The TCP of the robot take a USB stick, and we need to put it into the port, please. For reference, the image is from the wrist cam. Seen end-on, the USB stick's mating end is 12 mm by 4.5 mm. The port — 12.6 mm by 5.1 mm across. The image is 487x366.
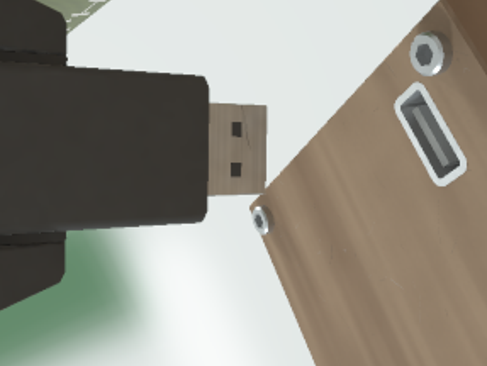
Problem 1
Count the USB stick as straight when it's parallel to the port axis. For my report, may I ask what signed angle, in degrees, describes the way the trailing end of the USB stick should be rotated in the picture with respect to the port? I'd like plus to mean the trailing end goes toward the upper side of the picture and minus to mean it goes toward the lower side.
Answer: -8.2°

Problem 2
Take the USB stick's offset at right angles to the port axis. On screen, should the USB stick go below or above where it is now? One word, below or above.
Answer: below

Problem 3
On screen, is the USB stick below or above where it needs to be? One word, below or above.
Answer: above

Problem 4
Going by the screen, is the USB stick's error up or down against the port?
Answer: The error is up on the screen.

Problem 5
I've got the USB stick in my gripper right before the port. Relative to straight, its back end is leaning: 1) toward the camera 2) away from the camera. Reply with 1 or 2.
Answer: 1

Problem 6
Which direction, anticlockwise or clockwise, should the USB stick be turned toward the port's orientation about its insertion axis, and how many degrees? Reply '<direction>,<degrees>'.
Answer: anticlockwise,30.4

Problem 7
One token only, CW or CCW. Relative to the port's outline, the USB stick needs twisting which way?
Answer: CCW
